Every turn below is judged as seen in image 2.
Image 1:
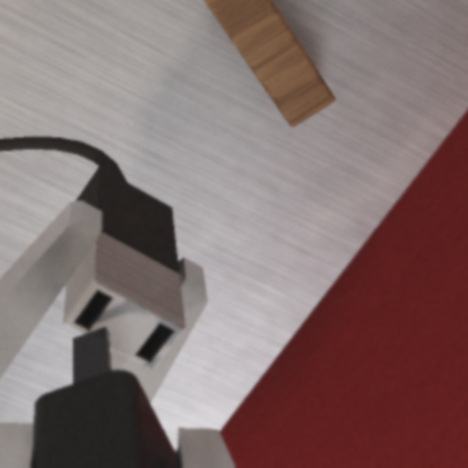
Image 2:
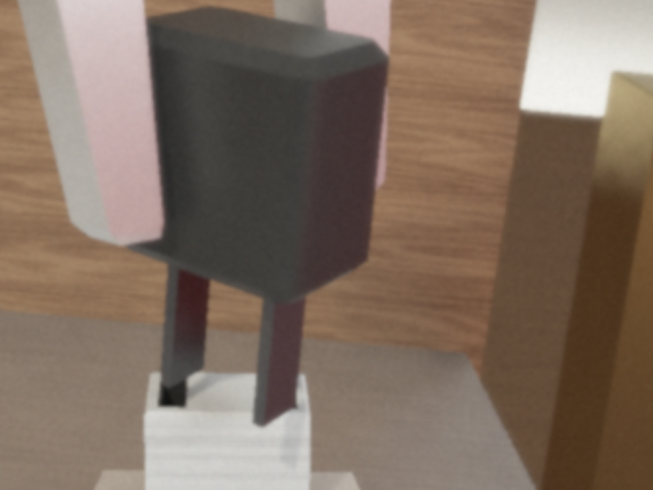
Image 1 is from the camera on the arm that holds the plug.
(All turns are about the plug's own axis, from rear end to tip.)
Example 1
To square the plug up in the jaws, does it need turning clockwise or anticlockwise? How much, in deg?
clockwise, 23.4°
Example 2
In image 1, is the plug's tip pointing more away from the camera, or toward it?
away
